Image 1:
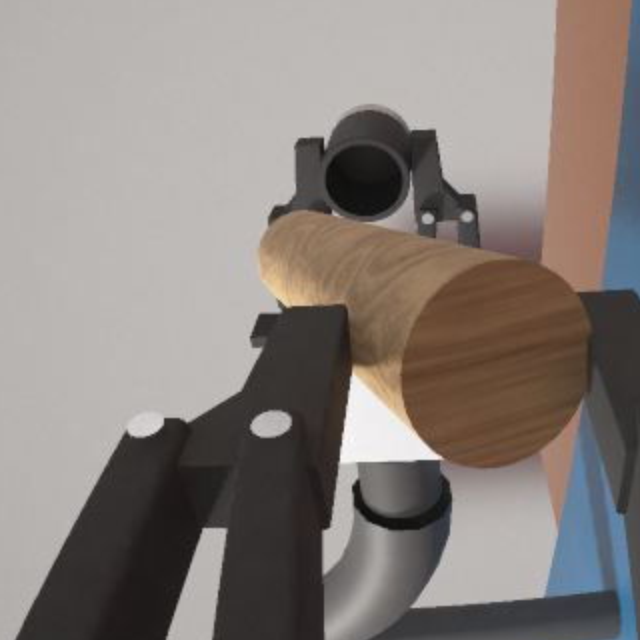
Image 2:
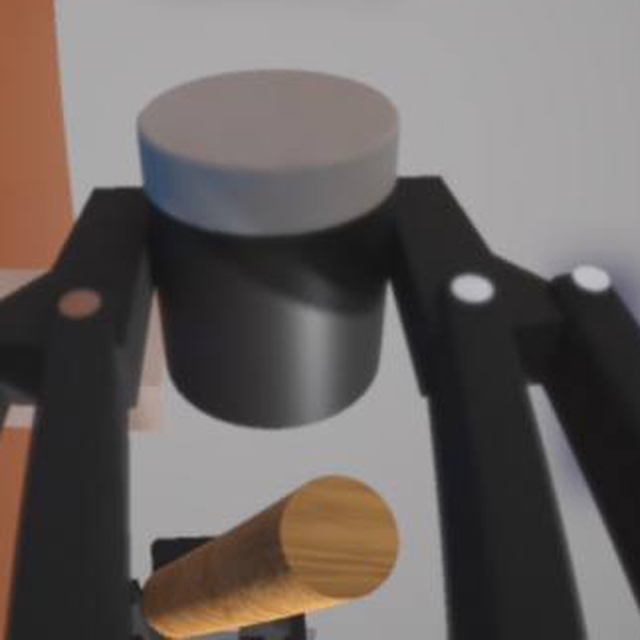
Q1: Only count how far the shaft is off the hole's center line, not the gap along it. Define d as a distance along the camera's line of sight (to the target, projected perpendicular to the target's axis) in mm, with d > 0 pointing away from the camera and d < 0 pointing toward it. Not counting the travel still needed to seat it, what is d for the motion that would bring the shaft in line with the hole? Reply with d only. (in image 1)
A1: -5.0

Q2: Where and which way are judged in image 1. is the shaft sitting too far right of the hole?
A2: no

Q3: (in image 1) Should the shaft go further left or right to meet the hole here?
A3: right

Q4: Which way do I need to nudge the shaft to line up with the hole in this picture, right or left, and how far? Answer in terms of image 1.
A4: Right, 12.8 mm

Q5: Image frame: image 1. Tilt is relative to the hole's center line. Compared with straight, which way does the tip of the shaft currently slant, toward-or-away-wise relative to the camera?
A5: Away from the camera

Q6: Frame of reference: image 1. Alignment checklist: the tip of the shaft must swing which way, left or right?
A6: right

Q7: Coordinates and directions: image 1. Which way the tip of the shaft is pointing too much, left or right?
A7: It points too much to the left.

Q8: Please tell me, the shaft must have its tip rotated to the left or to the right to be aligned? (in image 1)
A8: To the right.
